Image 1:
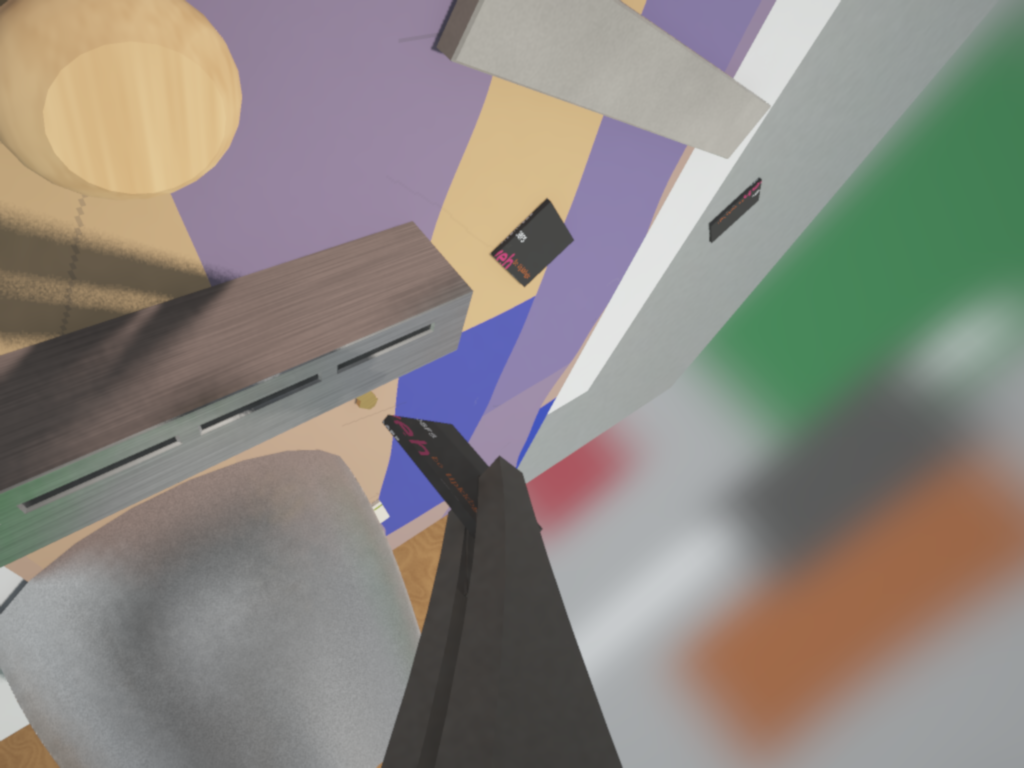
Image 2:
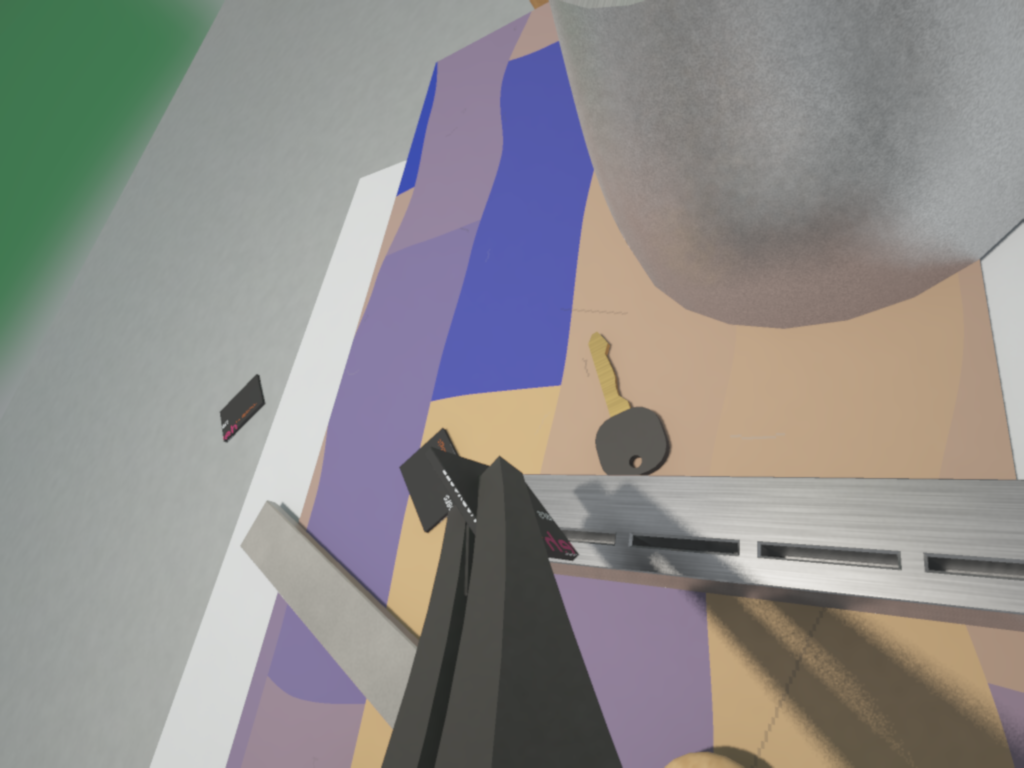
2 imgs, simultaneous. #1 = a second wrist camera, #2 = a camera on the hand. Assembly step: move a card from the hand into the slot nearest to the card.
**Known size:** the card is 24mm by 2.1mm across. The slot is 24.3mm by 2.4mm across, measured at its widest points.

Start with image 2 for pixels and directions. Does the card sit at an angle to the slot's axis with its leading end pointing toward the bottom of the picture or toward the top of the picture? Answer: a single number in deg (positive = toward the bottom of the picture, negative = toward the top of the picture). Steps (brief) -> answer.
Leading end at [546, 516]
30 mm back along its center line: [461, 495]
If it were straight, that would be at [464, 477]
The difference has a component of 17.9 px toward the bottom of the picture
At about 5.43 px/mm, that's 17.9 / 5.43 = 3.3 mm
Its tail end leans asin(3.3 / 30) = 6° that way, so its leading end points toward the top of the picture
Answer: -6
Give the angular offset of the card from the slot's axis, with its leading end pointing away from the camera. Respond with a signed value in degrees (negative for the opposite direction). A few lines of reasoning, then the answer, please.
If it were straight, the card would be seen about 34° from end-on
It's seen about 33° from end-on
Its tail end leans 34 - 33 = 1° nearer to the camera, so its leading end points further from the camera
Answer: 1
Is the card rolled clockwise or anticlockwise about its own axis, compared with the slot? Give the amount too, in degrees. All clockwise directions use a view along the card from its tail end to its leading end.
44° clockwise
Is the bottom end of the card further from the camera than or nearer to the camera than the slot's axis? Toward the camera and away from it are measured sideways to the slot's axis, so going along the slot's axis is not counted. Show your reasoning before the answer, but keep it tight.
Image 2: leading end at [546, 516], slot at [569, 534]
Image 1: leading end at [419, 422], slot at [387, 347]
Let g be the gap along the axis, d the offset away from image 2's camera, and s the offset downward in image 2
s ≈ -1.6 mm
In image 2 it looks 6.4 mm out along the axis: 0.52 g + 0.86 d + 0.01 s = 6.4
In image 1 it looks 16.5 mm out along the axis: 0.88 g + 0.32 d - 0.35 s = 16.5
Solving: g = 19.7 mm, d = -4.5 mm
Answer: Nearer
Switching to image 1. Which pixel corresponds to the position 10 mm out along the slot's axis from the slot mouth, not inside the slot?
[412, 379]
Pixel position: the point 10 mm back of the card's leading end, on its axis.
[447, 456]
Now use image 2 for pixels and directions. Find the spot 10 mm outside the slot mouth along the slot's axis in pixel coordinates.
[549, 525]
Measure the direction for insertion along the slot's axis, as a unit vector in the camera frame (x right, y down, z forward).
[0.55, 0.40, 0.73]
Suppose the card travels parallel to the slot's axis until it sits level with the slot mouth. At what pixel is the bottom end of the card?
[586, 535]
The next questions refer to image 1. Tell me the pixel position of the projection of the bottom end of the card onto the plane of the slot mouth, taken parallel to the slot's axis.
[369, 355]
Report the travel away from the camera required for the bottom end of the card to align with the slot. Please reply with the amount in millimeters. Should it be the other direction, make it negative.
1.7
